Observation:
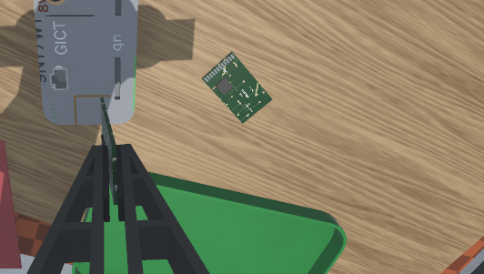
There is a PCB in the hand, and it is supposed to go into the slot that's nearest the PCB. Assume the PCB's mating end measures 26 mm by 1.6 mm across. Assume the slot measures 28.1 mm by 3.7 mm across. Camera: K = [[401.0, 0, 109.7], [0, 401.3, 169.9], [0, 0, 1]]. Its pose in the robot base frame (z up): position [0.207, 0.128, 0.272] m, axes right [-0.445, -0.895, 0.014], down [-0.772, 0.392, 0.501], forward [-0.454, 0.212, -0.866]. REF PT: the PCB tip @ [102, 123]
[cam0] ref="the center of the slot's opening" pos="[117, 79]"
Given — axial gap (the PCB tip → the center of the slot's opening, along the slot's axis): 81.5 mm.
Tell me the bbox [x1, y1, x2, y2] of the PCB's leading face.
[99, 97, 105, 148]
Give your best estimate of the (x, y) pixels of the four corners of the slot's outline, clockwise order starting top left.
[114, 57], [120, 57], [120, 99], [114, 99]
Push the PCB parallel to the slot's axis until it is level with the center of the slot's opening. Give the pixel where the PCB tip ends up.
[103, 73]
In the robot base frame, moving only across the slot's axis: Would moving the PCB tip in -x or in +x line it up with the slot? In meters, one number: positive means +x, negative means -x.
-0.0077
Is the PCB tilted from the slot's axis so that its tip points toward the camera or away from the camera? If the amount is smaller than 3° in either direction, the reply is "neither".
neither
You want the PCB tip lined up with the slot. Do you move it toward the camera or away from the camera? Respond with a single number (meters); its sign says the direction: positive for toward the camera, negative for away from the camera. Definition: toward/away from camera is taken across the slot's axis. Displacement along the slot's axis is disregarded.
-0.0044
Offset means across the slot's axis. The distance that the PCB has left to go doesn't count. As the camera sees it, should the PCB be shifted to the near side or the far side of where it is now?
the far side
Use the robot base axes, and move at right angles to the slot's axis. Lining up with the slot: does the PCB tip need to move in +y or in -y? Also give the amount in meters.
-y, 0.0066 m
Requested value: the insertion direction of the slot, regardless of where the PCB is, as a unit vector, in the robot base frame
[0.00, 0.00, -1.00]
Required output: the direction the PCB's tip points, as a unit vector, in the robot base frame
[0.06, 0.08, -1.00]
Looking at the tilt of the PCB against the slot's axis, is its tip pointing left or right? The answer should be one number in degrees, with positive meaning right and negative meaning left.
-5.5
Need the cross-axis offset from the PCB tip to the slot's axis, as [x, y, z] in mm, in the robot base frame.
[-7.7, -6.6, 0.0]
